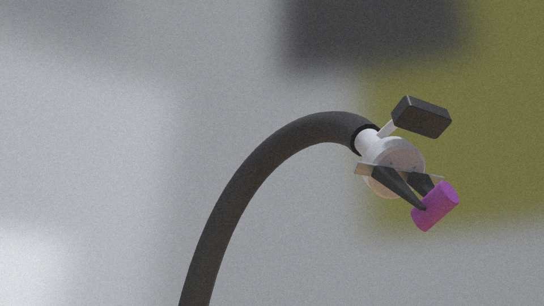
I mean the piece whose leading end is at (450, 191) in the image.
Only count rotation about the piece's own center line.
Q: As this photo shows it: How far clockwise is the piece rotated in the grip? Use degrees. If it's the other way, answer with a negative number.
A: -15.6
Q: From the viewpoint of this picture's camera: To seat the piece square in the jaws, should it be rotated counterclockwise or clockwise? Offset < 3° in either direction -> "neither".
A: clockwise
